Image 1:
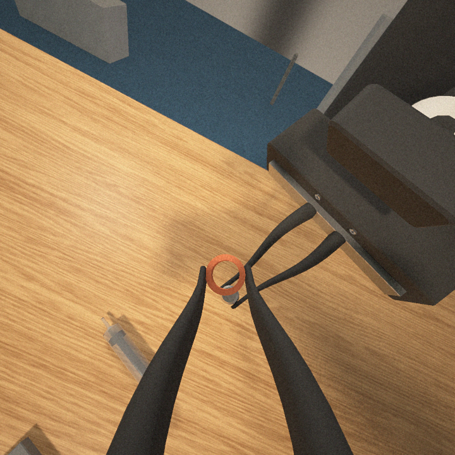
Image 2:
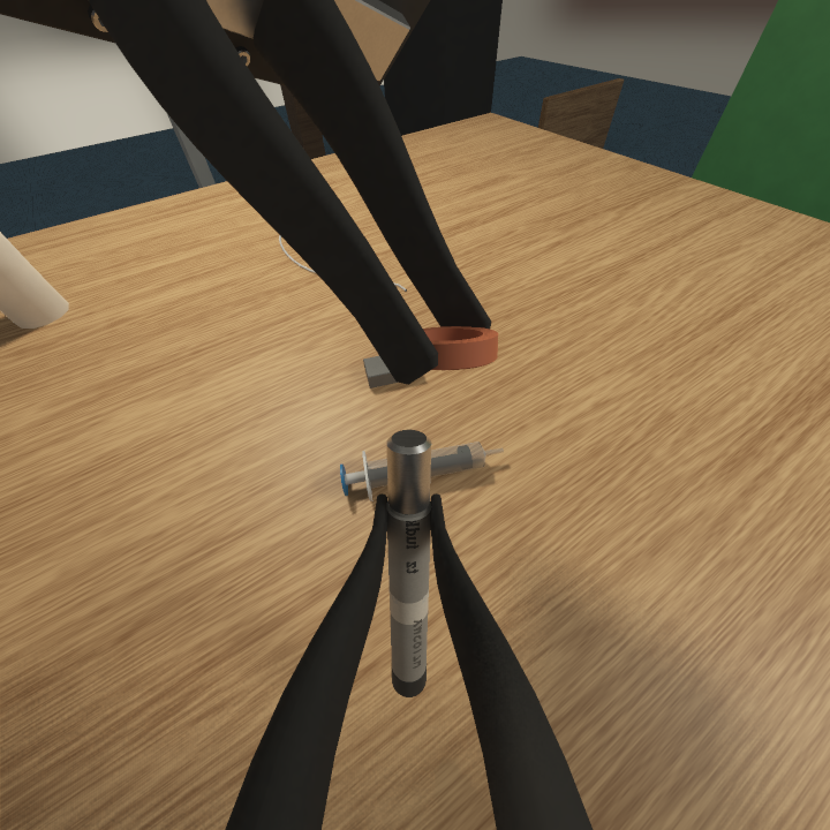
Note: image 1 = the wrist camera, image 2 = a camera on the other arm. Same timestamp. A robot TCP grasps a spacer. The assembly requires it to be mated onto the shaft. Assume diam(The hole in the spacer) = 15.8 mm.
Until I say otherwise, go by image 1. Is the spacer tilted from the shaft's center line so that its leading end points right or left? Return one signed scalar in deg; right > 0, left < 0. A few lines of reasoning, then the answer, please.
Leading end at (226, 274)
10 mm back along its center line: (224, 274)
If it were straight, that would be at (225, 272)
The difference has a component of 0.8 px left
At about 1.87 px/mm, that's 0.8 / 1.87 = 0.4 mm
Its tail end leans asin(0.4 / 10) = 2° that way, so its leading end points right
Answer: 2
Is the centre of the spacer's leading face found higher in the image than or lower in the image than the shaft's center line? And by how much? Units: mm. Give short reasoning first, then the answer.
Leading end at (226, 274), shaft at (229, 294)
Gap along the axis ≈ 24.7 mm
Pushed straight on, it lands at (228, 278)
Its miss has a component of 16.3 px up in the image
Scale that way ≈ 1.52 px/mm
Offset = 16.3 / 1.52 = 10.7 mm
Answer: 10.7 mm higher
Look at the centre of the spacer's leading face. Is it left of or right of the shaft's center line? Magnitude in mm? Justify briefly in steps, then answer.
Leading end at (226, 274), shaft at (229, 294)
Gap along the axis ≈ 24.7 mm
Pushed straight on, it lands at (228, 278)
Its miss has a component of 0.7 px left
Scale that way ≈ 1.46 px/mm
Offset = 0.7 / 1.46 = 0.5 mm
Answer: 0.5 mm left
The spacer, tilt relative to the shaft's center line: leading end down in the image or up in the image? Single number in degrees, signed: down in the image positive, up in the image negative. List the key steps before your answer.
Leading end at (226, 274)
10 mm back along its center line: (224, 274)
If it were straight, that would be at (225, 272)
The difference has a component of 1.7 px down in the image
At about 1.91 px/mm, that's 1.7 / 1.91 = 0.9 mm
Its tail end leans asin(0.9 / 10) = 5° that way, so its leading end points up in the image
Answer: -5
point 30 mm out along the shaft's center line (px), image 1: (226, 293)
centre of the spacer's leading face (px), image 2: (447, 358)
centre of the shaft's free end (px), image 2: (409, 438)
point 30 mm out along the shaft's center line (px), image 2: (409, 329)
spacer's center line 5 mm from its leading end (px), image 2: (447, 336)
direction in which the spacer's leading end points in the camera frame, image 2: [0.05, 0.93, 0.36]
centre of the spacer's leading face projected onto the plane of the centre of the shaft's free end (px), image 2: (443, 449)
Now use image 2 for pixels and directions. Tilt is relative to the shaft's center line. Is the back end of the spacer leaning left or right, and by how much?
Left, 3°
